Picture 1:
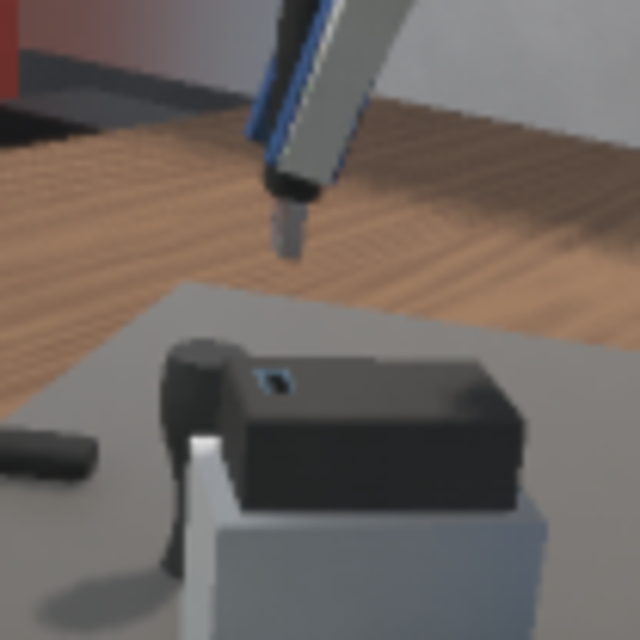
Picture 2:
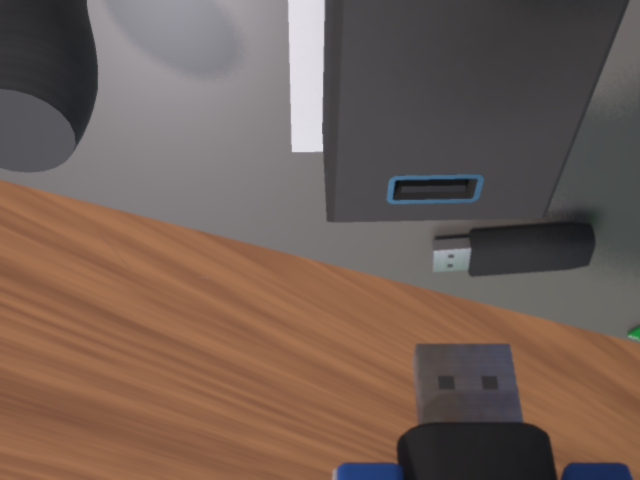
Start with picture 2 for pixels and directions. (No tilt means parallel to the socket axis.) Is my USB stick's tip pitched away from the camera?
Yes.
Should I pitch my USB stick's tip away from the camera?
No.
